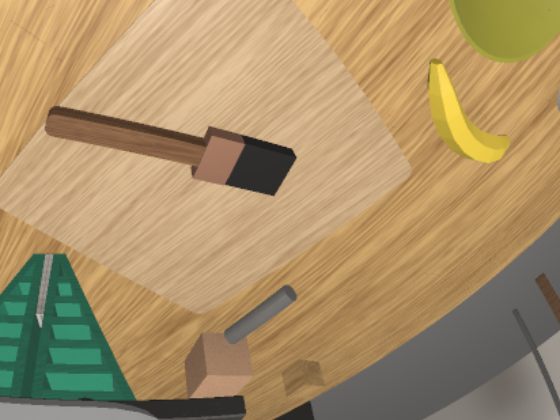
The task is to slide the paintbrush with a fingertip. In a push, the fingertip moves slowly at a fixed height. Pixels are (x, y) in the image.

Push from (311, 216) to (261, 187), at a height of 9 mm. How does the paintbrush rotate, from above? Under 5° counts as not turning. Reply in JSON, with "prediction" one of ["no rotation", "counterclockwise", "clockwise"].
{"prediction": "no rotation"}
